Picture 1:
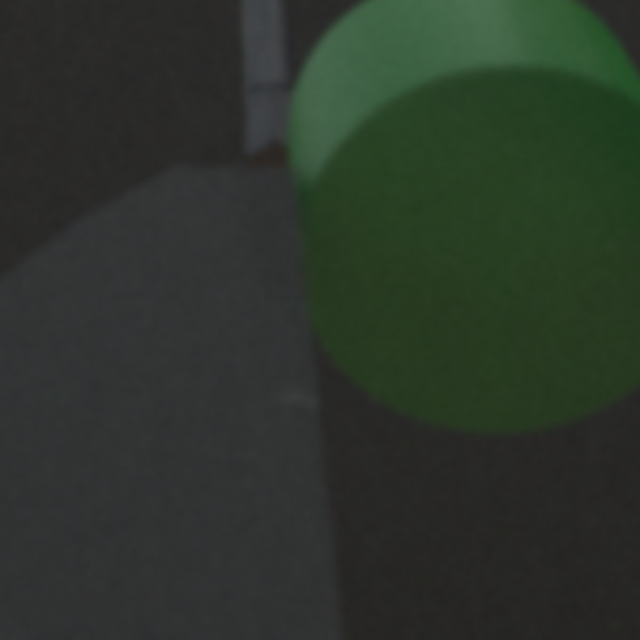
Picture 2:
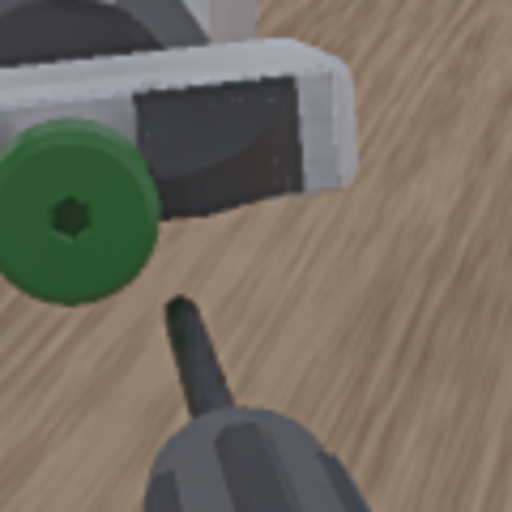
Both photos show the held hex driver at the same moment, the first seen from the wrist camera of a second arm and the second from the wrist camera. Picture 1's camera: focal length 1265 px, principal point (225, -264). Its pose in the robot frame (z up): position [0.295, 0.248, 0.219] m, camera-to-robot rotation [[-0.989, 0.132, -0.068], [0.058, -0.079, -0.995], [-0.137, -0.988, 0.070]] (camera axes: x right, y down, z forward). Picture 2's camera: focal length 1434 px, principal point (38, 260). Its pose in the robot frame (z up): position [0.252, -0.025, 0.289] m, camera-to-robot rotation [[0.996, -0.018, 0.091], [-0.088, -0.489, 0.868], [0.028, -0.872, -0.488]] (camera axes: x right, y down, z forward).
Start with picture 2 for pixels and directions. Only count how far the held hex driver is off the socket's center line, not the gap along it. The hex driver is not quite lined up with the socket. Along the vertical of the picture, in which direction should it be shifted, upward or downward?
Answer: Upward
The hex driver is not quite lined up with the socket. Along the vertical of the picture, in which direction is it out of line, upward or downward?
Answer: Downward
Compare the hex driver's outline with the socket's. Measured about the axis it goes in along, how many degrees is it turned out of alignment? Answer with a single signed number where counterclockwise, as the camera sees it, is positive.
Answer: -7 degrees
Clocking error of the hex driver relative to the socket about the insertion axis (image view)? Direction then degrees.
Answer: CW 7 deg
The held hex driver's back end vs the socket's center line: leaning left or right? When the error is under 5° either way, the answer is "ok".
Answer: ok
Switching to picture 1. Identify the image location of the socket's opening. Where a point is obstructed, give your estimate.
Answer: (460, 117)
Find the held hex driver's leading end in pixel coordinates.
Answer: (273, 166)
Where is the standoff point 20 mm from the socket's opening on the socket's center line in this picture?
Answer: (422, 2)
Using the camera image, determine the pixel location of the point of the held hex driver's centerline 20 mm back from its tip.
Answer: (268, 56)
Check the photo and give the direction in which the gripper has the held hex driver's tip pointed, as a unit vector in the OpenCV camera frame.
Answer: [-0.01, 0.22, -0.97]
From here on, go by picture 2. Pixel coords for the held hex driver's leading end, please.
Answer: (179, 311)
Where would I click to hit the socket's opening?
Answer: (70, 219)
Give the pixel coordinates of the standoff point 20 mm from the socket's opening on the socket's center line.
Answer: (72, 248)
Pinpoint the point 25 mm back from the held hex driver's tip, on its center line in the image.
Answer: (197, 365)
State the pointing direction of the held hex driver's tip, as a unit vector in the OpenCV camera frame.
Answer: [0.01, -0.22, 0.98]
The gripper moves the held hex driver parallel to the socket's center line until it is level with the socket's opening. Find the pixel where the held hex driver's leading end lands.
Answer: (172, 289)
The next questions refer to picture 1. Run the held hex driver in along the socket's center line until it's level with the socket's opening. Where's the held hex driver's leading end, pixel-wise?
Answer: (278, 256)
